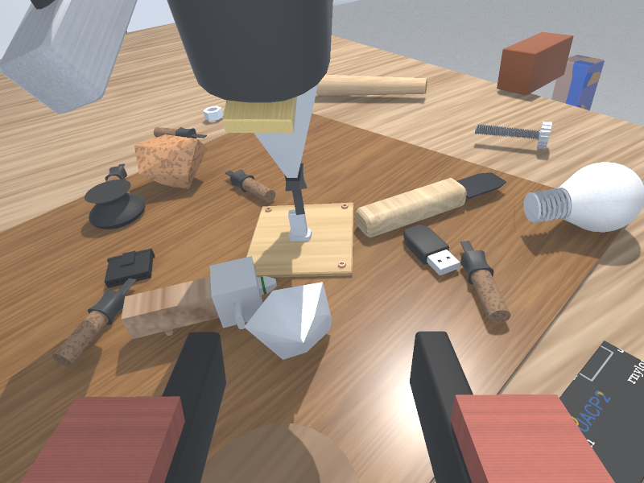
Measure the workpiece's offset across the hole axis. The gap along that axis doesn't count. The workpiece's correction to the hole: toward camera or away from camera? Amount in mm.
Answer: Away from camera, 5.3 mm.

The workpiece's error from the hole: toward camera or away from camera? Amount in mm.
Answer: Toward camera, 5.3 mm.

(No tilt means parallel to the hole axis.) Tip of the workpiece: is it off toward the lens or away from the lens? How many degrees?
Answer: Toward the lens, 26°

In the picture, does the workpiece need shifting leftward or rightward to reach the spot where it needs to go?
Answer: It needs shifting leftward.

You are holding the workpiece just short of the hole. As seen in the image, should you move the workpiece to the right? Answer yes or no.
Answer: No

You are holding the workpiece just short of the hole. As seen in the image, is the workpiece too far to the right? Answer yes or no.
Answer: Yes
